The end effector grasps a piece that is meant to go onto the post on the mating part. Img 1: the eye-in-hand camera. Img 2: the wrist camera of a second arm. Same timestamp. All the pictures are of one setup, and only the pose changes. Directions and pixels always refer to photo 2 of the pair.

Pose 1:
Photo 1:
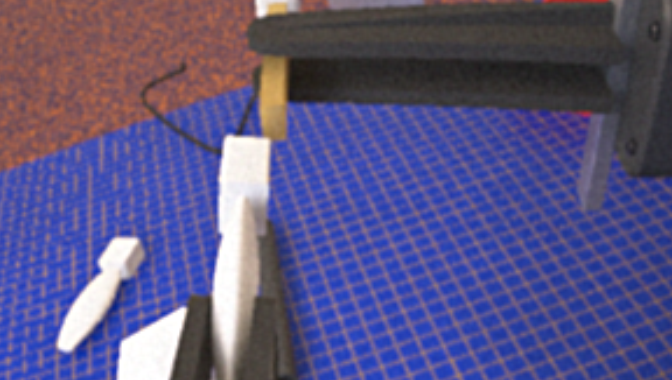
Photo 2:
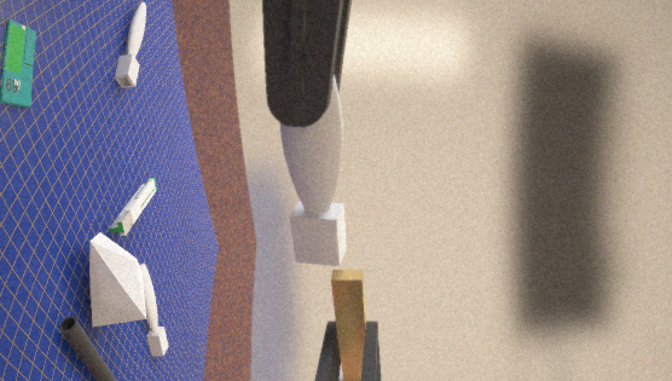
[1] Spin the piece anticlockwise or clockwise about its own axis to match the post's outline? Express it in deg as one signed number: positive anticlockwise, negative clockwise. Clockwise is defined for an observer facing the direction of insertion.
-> 8

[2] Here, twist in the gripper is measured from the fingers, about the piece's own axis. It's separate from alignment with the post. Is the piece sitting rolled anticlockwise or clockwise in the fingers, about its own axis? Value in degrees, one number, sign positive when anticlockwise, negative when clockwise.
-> -4

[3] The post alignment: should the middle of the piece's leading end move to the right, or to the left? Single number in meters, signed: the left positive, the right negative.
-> -0.0076

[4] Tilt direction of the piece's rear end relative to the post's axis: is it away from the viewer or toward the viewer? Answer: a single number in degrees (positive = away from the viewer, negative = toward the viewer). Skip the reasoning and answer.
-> 0

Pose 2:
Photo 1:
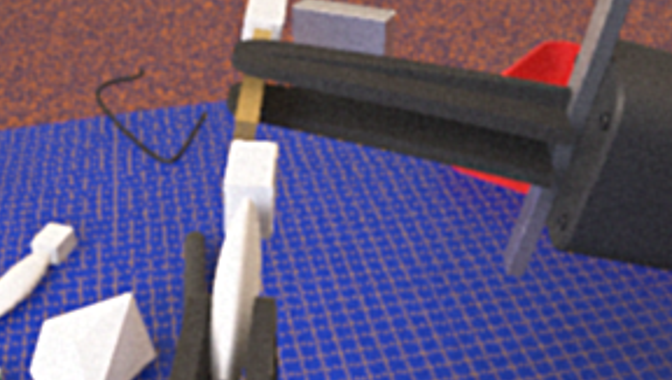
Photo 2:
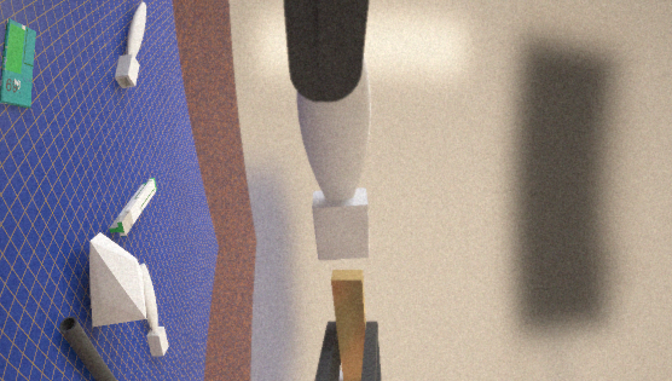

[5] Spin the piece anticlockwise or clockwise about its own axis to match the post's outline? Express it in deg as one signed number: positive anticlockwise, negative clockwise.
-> -7

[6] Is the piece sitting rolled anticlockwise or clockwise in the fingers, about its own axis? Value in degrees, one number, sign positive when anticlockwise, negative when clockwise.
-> -1

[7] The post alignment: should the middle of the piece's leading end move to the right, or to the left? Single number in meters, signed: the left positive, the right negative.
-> -0.0004

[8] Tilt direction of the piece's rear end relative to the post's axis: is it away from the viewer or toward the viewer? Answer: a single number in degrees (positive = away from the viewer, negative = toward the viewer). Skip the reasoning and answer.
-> 0

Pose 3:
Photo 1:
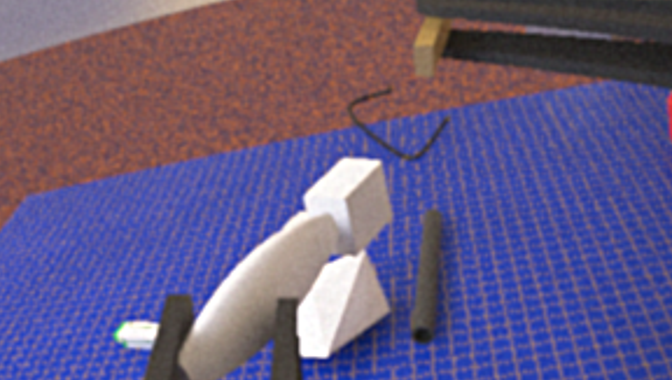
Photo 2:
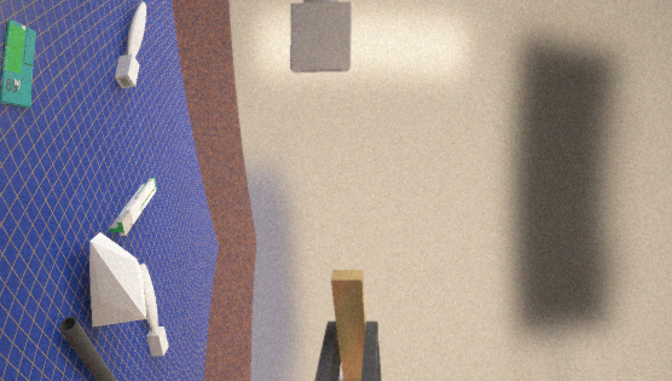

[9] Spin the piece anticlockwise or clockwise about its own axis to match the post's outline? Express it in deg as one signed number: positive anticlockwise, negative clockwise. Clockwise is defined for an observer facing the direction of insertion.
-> -10

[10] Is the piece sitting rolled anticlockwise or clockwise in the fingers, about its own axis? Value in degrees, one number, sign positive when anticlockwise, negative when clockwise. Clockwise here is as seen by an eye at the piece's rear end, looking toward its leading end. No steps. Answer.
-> 17

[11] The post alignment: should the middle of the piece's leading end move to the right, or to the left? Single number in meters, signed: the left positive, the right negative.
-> -0.0032

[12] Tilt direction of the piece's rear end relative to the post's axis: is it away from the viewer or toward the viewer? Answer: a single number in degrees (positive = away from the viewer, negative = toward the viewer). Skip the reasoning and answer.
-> 15
